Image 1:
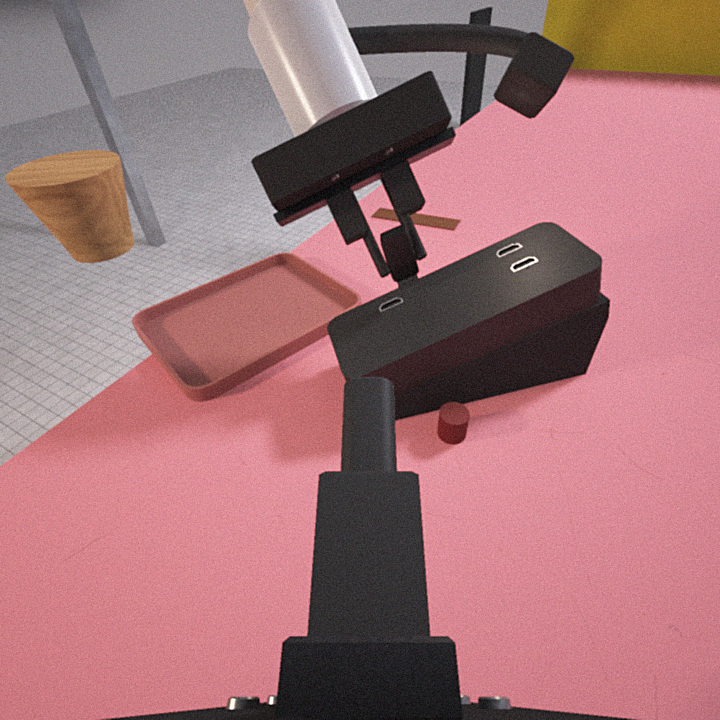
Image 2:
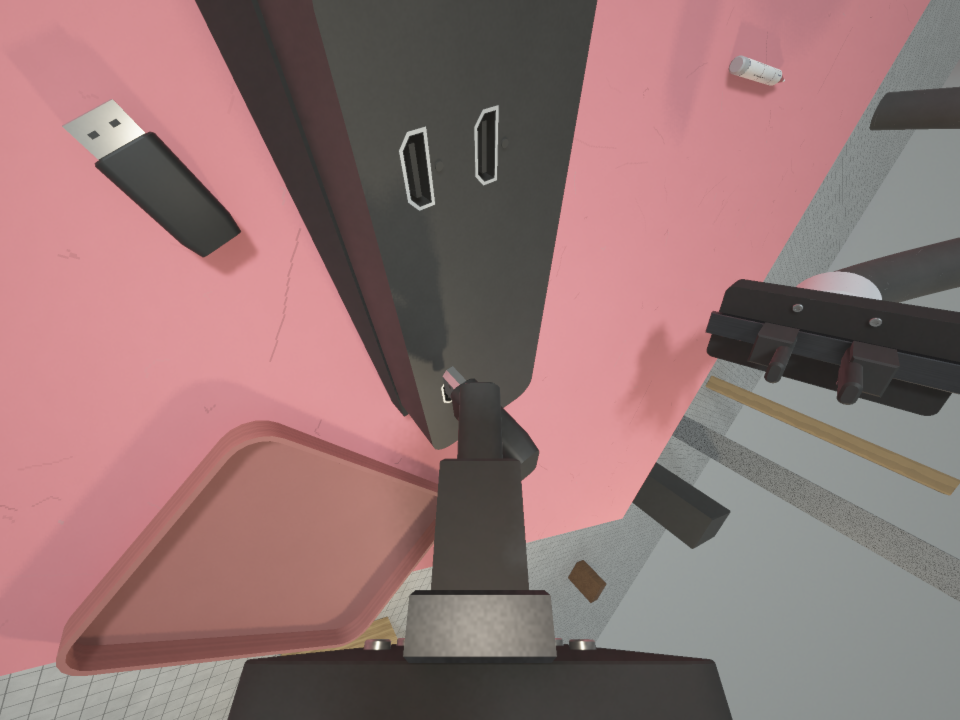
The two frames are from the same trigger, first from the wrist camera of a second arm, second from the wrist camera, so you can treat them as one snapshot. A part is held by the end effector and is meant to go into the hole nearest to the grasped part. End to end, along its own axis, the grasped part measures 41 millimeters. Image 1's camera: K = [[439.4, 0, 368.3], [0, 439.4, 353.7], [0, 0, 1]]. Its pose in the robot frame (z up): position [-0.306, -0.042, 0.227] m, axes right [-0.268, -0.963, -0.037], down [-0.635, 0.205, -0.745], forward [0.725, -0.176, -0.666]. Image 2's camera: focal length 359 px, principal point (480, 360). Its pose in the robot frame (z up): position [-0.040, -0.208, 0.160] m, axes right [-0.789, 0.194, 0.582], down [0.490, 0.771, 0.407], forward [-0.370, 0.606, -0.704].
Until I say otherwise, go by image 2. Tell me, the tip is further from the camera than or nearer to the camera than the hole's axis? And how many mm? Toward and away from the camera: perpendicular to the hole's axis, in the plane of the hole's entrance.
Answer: nearer, 15.8 mm
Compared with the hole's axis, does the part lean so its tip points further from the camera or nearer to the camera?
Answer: further
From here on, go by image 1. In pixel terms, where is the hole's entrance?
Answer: (390, 303)
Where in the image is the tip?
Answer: (408, 285)
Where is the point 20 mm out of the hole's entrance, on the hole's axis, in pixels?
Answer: (381, 280)
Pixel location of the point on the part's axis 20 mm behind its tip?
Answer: (401, 260)
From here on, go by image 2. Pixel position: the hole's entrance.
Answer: (449, 390)
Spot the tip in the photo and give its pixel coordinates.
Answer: (448, 381)
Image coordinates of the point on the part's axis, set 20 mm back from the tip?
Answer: (483, 419)
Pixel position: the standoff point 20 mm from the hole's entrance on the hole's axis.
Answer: (480, 426)
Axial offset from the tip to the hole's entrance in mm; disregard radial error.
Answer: 5.7 mm
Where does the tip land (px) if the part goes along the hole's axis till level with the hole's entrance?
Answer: (440, 371)
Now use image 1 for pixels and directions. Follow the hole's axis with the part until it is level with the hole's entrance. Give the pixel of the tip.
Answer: (410, 291)
